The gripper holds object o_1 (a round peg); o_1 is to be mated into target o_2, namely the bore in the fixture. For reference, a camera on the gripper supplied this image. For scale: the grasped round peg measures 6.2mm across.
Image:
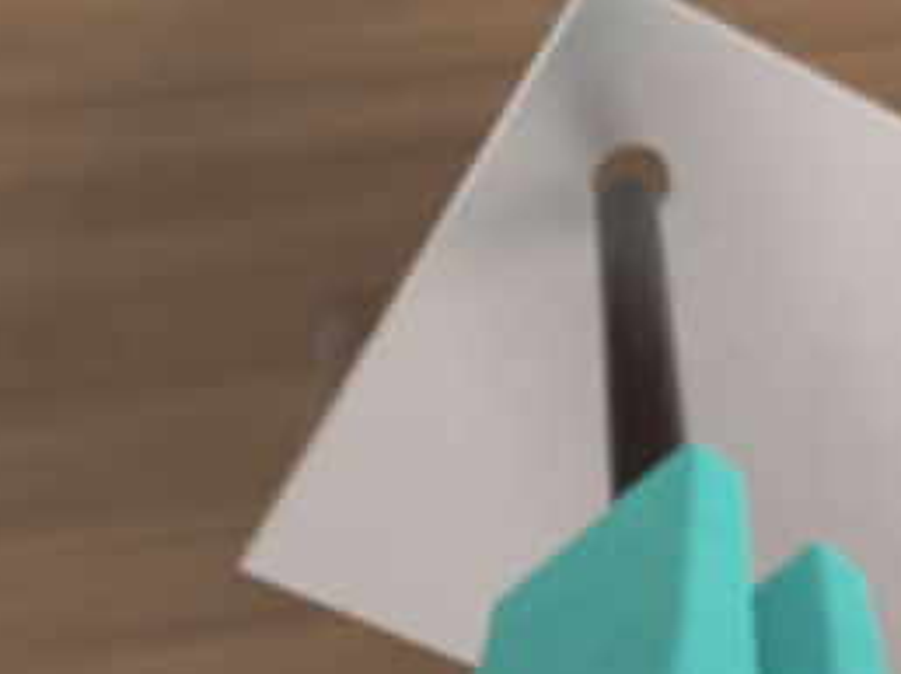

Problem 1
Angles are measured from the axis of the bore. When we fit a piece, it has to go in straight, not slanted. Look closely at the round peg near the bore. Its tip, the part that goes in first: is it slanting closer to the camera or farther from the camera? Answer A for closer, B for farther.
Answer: A
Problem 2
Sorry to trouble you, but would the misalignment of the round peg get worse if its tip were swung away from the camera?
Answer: No
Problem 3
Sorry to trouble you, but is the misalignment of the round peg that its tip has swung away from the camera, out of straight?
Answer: No
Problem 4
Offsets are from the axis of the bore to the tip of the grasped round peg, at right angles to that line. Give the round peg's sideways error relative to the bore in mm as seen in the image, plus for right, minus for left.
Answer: -0.9 mm
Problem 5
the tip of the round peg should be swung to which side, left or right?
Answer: left
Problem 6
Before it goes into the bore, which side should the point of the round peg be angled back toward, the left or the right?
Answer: It should be angled back toward the left.
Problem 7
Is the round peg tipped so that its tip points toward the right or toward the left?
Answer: Its tip points toward the right.
